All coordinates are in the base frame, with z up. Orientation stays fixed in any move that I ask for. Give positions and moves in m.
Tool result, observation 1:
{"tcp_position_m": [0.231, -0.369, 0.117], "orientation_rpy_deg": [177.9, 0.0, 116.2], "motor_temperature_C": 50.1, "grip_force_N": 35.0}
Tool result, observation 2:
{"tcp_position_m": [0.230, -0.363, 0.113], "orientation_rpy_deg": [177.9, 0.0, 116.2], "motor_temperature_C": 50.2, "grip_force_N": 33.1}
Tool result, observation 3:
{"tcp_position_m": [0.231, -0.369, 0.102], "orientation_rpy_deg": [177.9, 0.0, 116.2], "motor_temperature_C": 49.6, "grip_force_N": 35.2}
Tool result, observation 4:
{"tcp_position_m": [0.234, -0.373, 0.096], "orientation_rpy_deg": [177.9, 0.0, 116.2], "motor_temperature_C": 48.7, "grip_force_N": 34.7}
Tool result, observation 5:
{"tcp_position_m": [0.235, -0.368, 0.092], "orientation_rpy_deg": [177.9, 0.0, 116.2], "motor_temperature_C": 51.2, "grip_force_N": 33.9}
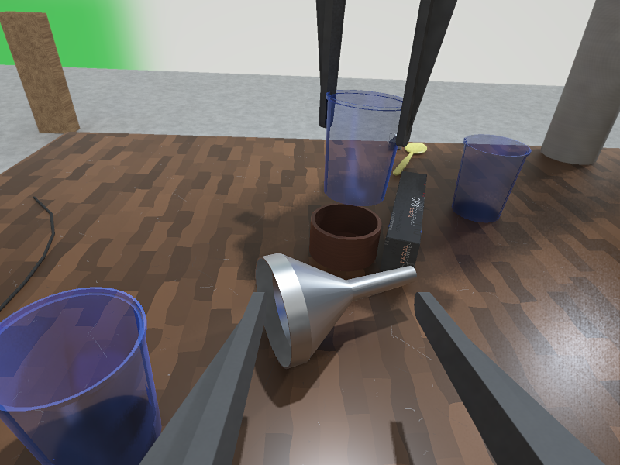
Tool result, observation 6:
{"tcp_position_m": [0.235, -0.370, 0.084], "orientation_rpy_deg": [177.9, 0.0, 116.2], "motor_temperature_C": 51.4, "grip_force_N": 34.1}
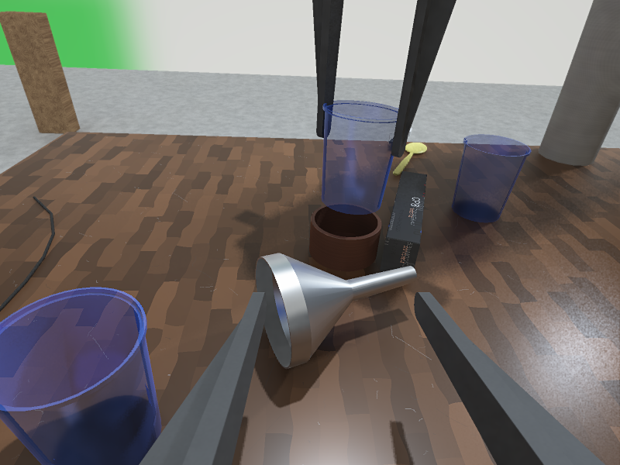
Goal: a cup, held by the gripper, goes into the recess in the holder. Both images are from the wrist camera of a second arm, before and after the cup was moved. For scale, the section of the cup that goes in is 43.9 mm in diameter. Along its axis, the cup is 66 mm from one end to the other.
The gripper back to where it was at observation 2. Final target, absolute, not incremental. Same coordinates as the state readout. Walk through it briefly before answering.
Now at [0.235, -0.370, 0.084]
Move by [-0.005, 0.007, 0.029]
x: 0.235 - 0.005 = 0.230
y: -0.370 + 0.007 = -0.363
z: 0.084 + 0.029 = 0.113
So: [0.230, -0.363, 0.113]
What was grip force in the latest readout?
34.1 N
